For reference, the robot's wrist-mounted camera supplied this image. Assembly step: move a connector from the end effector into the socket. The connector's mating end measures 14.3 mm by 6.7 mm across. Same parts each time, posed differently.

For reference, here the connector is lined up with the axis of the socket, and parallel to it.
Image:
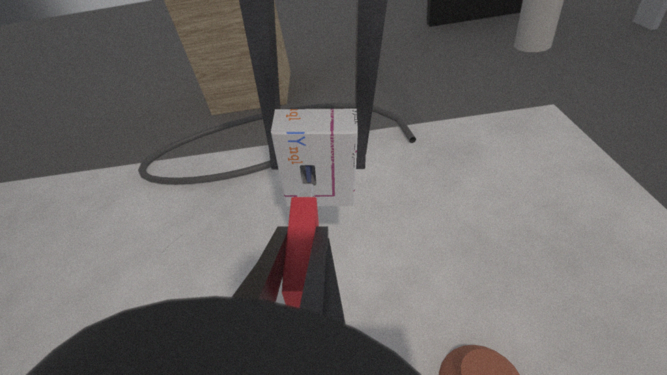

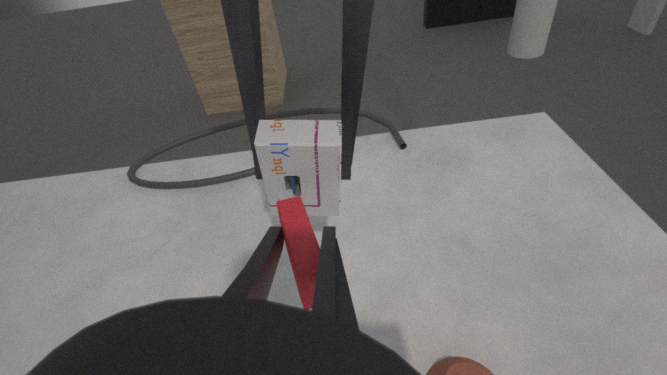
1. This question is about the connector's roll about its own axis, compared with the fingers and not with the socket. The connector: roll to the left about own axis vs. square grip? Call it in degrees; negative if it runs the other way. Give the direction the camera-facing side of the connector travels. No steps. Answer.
2
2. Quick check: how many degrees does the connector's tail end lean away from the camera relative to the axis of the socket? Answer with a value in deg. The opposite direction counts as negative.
-15
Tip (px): [286, 201]
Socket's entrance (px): [293, 186]
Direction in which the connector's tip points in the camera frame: [-0.30, -0.59, 0.75]
